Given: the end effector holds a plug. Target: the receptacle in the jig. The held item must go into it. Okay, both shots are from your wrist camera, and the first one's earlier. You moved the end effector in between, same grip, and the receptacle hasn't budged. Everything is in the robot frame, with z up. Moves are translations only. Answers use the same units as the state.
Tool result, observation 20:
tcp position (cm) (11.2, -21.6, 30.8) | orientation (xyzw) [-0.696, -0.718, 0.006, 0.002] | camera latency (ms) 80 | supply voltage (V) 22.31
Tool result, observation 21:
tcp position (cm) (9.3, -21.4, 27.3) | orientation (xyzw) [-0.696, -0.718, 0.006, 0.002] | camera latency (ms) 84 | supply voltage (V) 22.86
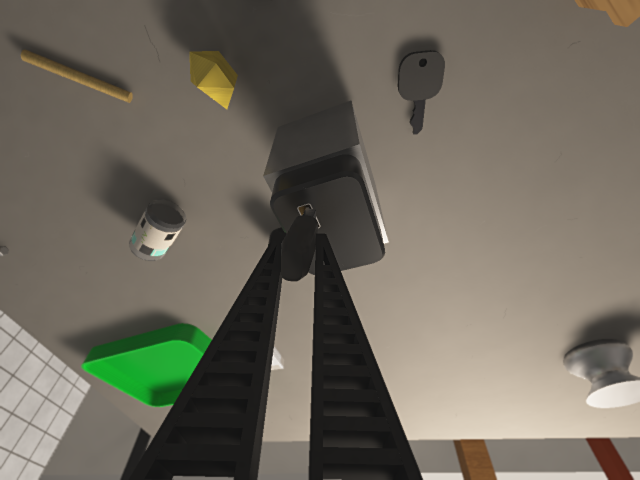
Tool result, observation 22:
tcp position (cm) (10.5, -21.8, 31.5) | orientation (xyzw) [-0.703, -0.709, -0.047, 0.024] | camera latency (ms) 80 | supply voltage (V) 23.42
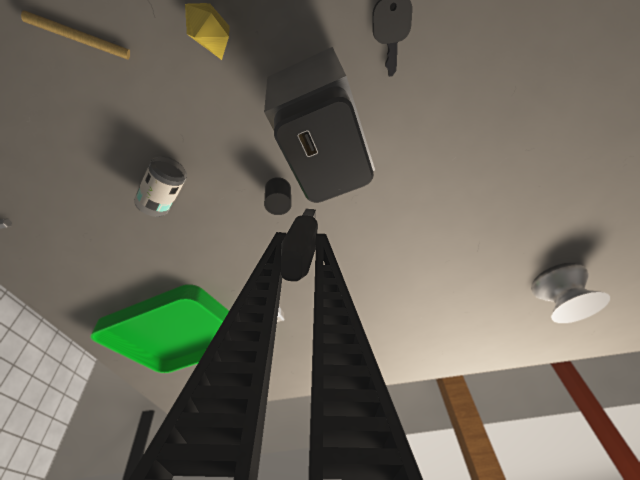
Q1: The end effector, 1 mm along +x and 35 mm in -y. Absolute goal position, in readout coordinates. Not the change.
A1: (10.6, -25.3, 31.5)
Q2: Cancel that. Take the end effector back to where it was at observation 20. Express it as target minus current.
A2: (0.7, 0.2, -0.7)
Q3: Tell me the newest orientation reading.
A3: [-0.703, -0.709, -0.047, 0.024]
